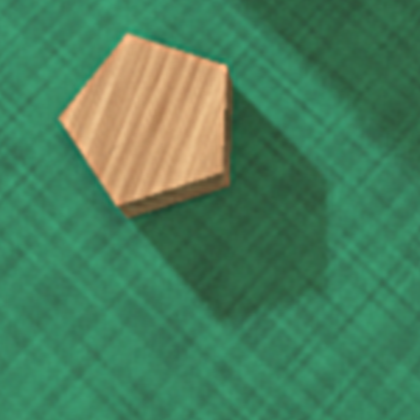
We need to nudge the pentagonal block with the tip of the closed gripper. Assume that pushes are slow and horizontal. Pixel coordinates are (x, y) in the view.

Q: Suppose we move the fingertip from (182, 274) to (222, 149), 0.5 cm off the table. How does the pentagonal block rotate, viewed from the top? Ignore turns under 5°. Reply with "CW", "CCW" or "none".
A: CCW
